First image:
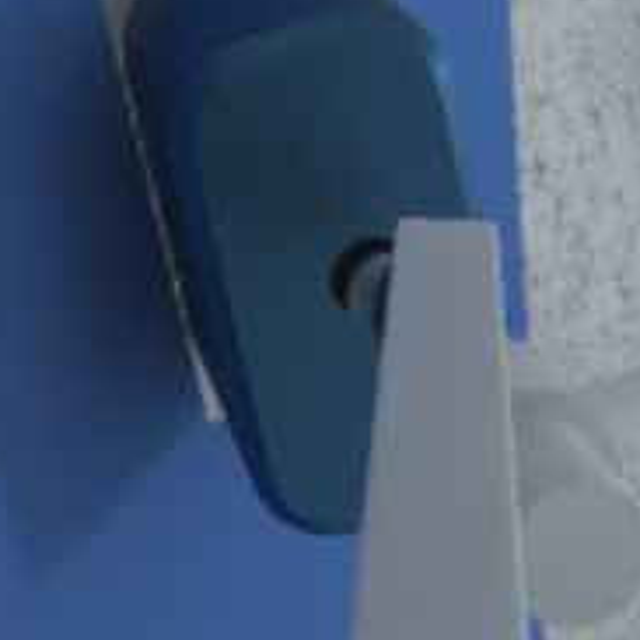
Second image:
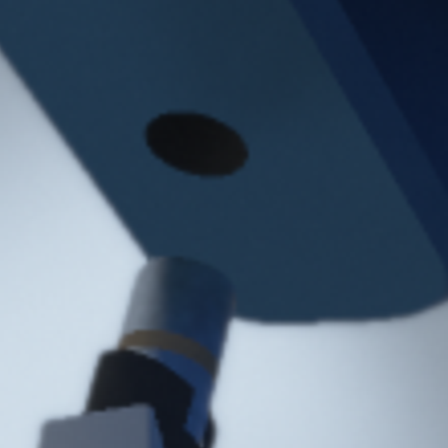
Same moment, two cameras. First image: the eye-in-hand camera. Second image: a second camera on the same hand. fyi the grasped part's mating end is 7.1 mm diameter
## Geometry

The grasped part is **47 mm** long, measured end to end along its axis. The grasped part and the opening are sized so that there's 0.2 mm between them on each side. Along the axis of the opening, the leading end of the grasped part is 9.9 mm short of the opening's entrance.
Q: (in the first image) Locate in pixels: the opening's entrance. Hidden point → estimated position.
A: [370, 277]
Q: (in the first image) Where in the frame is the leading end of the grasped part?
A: [388, 291]
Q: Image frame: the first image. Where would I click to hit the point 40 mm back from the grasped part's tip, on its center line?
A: [543, 505]
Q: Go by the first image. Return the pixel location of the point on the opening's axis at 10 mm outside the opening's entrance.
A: [400, 321]
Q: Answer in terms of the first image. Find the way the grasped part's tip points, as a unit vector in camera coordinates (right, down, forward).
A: [-0.20, -0.15, 0.97]
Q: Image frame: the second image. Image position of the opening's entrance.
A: [196, 144]
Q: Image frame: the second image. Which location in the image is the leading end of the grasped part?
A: [186, 284]
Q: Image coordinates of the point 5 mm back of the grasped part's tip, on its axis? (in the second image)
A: [170, 346]
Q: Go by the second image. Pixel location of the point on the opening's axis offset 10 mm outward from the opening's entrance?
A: [163, 260]
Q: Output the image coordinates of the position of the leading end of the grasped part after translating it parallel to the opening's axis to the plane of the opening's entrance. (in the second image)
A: [218, 169]
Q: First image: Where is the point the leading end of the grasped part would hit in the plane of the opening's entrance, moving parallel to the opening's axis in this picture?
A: [359, 249]
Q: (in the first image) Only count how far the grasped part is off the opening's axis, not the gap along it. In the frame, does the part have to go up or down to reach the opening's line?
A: It has to go down in the frame.
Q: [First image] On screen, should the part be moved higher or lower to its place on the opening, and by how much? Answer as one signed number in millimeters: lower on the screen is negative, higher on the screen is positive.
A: -2.7 mm
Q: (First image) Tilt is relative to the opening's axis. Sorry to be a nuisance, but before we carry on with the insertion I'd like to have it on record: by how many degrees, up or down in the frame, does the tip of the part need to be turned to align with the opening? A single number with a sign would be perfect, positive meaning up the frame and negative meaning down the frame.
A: +2°
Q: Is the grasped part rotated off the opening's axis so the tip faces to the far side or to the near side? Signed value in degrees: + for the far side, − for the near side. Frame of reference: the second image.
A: -2
